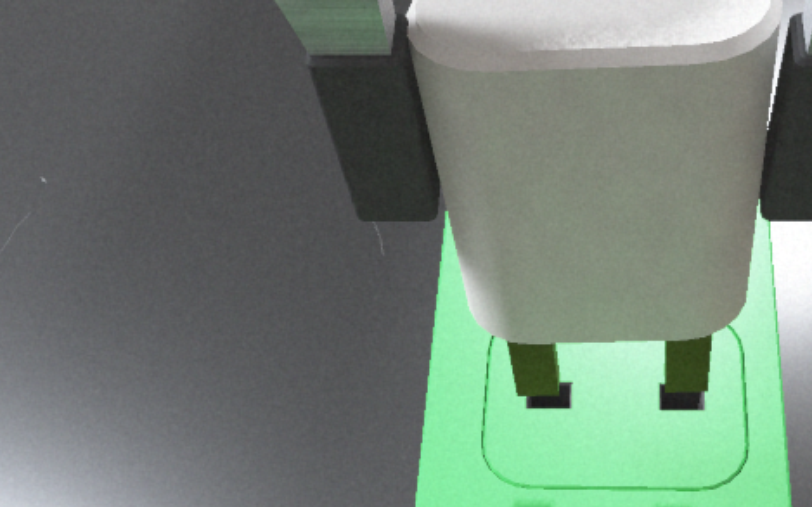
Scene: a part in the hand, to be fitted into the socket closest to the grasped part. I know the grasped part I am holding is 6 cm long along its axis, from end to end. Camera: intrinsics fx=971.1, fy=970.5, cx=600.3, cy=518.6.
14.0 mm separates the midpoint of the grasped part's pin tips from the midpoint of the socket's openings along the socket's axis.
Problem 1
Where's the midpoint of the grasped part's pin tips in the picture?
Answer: (612, 385)
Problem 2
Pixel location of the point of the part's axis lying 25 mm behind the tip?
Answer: (605, 262)
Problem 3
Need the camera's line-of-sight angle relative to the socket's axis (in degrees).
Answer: 32
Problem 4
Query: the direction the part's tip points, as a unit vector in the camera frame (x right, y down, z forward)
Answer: [0.04, 0.51, 0.86]
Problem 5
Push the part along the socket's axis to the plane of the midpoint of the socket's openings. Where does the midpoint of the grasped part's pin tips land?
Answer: (611, 432)
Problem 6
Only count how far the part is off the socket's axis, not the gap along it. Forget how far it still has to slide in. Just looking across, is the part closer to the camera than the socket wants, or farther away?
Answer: closer
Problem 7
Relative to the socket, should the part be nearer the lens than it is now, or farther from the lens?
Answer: Farther
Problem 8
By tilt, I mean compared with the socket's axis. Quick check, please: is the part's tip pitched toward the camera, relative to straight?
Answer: Yes
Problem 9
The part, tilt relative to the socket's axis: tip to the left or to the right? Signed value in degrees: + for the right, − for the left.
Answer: +3
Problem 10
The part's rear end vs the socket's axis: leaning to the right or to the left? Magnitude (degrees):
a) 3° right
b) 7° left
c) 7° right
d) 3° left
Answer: d
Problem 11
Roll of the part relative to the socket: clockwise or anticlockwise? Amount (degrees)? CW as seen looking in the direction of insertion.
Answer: 1° anticlockwise
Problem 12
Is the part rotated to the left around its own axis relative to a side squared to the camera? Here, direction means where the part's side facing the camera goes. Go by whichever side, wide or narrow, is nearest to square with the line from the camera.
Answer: Yes
